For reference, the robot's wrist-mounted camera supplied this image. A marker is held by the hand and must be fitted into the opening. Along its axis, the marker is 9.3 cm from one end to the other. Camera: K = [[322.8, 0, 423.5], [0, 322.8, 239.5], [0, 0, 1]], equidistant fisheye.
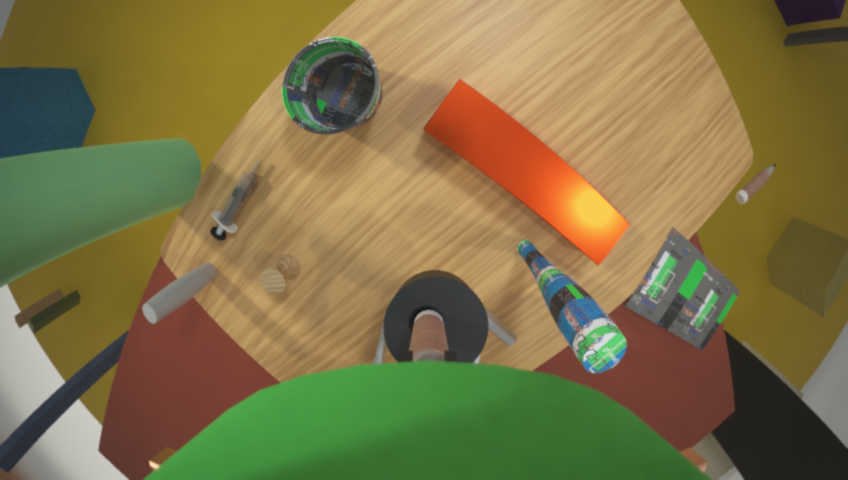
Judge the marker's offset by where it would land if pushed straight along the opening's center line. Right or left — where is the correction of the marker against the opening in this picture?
Left
